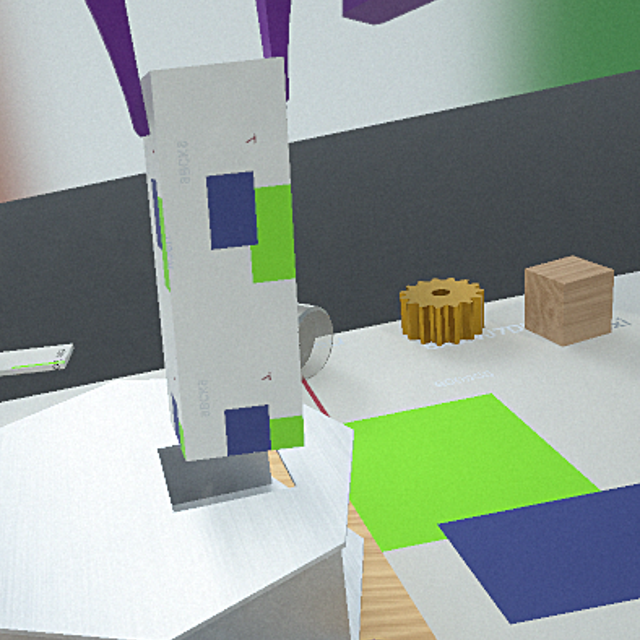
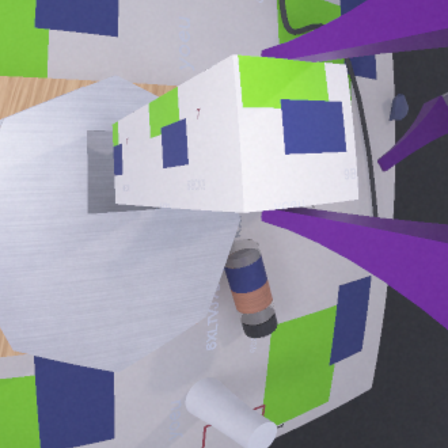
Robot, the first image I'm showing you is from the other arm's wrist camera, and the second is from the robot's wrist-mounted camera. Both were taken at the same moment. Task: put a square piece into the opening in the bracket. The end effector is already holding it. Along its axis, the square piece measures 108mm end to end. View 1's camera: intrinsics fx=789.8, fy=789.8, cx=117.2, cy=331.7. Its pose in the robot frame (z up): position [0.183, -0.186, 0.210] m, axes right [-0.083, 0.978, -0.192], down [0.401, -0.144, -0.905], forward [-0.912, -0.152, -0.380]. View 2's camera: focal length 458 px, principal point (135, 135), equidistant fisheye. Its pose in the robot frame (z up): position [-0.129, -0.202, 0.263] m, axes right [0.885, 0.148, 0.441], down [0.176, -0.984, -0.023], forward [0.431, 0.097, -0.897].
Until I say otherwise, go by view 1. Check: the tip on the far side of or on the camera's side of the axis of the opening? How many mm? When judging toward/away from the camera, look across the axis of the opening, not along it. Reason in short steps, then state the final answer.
View 1: tip at (233, 432), opening at (222, 466)
View 2: tip at (151, 162), opening at (125, 171)
Let g be the gap along the axis, d the offset away from view 1's camera, and s the offset to the right in view 1
s ≈ 5.1 mm
In view 1 it looks 9.6 mm out along the axis: 0.84 g + 0.55 d - 0.01 s = 9.6
In view 2 it looks 11.2 mm out along the axis: 0.42 g - 0.91 d = 11.2
Solving: g = 15.0 mm, d = -5.4 mm
Answer: camera's side, 5.4 mm
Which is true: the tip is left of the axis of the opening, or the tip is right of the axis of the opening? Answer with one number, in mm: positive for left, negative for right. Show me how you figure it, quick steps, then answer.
Tip at (233, 432), opening at (222, 466)
Gap along the axis ≈ 15.0 mm
Pushed straight in, it lands at (239, 473)
Its miss has a component of 16.1 px right
Scale that way ≈ 3.12 px/mm
Offset = 16.1 / 3.12 = 5.2 mm
Answer: -5.2
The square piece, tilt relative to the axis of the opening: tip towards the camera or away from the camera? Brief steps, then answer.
If it were straight, the square piece would be seen about 59° from end-on
It's seen about 69° from end-on
Its back end leans 69 - 59 = 10° away from the camera, so its tip points towards the camera
Answer: towards
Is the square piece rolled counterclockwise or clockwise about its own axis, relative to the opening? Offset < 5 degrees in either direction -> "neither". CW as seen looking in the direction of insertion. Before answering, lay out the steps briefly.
Across its tip, its midline runs from (177, 439) to (288, 425)
Matched to the opening, that would run from (177, 439) to (288, 426)
So it's rolled about 0°
Answer: neither
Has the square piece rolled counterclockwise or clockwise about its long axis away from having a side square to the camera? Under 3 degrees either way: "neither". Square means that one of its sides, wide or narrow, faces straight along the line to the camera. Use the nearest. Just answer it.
counterclockwise
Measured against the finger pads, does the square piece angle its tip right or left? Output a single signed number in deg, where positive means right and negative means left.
-7
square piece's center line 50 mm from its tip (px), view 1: (221, 275)
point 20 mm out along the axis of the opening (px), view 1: (213, 413)
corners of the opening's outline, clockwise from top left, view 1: (156, 448), (264, 425), (296, 486), (173, 512)
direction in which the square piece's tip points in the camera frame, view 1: [0.11, 0.97, 0.23]
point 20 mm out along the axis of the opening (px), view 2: (144, 173)
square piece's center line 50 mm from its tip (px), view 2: (198, 153)
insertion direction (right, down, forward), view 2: [-0.44, 0.02, 0.90]
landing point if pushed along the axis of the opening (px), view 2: (136, 161)
